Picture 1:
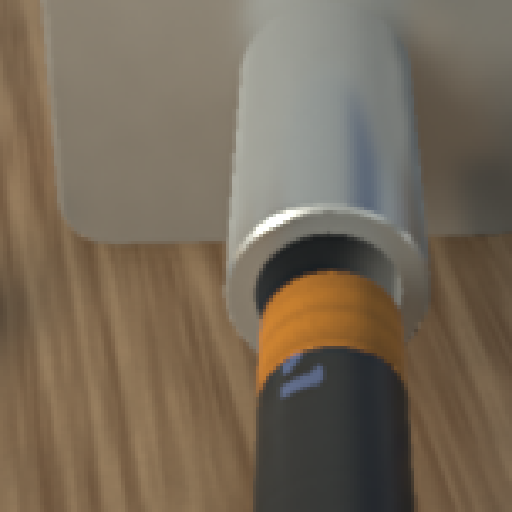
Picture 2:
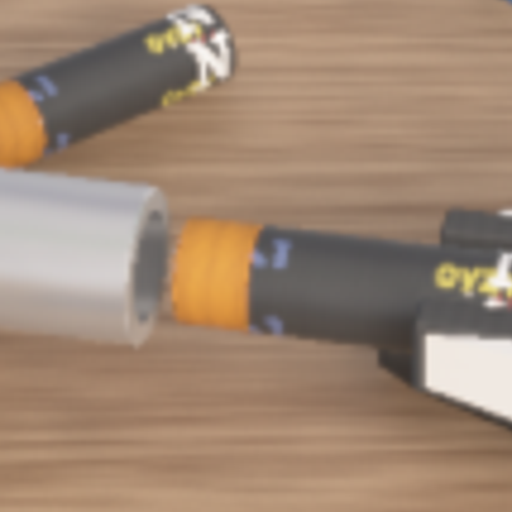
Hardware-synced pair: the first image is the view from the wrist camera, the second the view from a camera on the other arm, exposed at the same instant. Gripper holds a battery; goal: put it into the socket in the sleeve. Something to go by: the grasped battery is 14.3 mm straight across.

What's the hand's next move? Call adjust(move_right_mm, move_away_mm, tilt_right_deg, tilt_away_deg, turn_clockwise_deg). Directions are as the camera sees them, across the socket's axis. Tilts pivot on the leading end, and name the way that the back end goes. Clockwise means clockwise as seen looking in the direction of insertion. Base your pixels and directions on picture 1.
adjust(-0.3, 0.0, 0, 0, 0)
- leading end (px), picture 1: (331, 327)
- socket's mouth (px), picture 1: (328, 294)
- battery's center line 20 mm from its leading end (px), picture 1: (333, 491)
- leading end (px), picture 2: (184, 269)
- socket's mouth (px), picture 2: (149, 266)
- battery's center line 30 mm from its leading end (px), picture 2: (406, 296)
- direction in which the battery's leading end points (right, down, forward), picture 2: [-0.97, -0.09, 0.23]
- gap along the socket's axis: 5 mm
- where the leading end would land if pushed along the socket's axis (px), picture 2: (150, 265)
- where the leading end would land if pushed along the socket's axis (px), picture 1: (331, 294)
